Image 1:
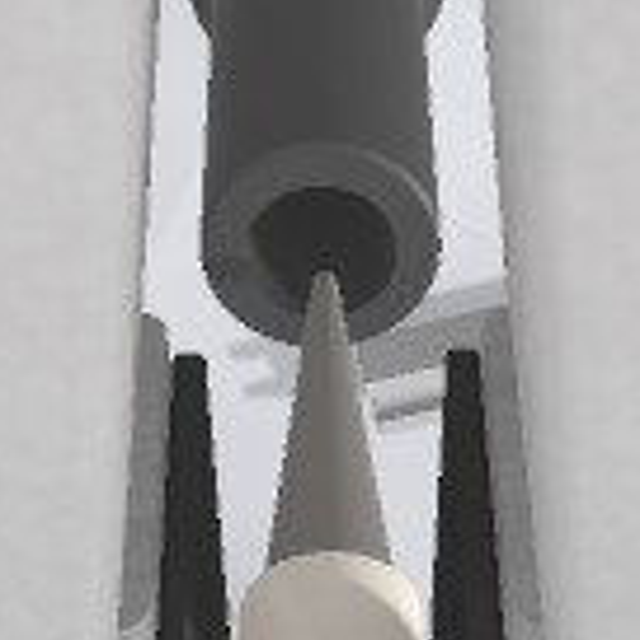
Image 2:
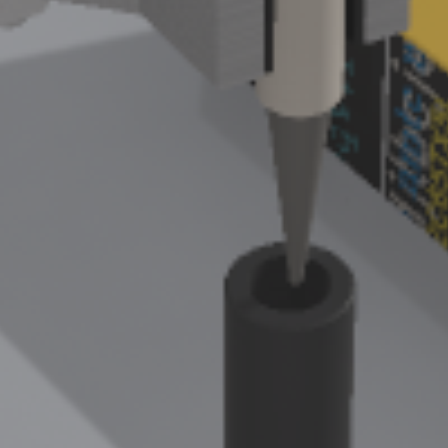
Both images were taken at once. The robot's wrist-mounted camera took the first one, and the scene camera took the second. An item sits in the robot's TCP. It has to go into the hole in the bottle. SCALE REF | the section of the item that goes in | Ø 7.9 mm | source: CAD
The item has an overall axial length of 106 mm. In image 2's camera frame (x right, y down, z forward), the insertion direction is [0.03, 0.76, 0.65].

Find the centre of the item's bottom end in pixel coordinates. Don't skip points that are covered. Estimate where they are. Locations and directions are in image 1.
(324, 281)
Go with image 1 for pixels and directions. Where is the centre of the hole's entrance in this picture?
(320, 254)
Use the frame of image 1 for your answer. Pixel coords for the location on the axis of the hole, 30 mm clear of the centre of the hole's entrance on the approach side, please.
(325, 581)
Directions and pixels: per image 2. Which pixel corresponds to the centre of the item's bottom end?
(296, 280)
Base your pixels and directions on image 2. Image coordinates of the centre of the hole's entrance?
(290, 283)
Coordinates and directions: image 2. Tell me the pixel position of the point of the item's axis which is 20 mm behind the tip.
(298, 155)
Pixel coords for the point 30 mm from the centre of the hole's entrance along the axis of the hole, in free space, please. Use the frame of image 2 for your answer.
(292, 94)
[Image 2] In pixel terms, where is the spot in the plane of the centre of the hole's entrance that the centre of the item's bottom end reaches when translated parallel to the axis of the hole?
(296, 288)
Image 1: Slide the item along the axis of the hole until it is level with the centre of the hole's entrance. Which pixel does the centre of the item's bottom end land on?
(324, 268)
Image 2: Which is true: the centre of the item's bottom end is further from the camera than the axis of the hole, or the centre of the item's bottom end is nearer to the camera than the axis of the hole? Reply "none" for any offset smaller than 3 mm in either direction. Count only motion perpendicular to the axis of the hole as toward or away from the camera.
none
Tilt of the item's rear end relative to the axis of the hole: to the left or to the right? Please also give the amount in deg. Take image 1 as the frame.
0 deg
